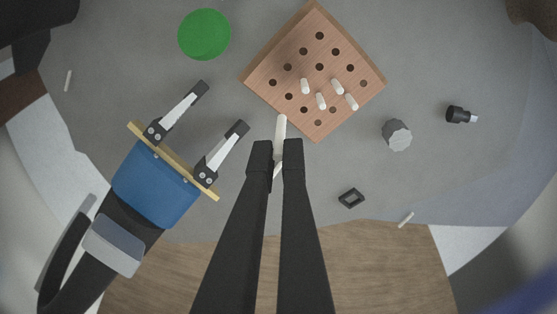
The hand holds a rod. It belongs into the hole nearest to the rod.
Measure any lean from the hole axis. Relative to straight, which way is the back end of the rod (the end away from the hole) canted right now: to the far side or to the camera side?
Far side

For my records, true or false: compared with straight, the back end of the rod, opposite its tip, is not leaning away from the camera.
False

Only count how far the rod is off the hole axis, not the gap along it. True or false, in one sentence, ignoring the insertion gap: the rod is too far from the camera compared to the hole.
False, it is not too far from the camera.

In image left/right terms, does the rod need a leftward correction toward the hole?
No

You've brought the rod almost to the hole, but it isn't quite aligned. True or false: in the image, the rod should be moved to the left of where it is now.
False

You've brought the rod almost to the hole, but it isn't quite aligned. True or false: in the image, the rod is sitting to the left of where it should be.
True
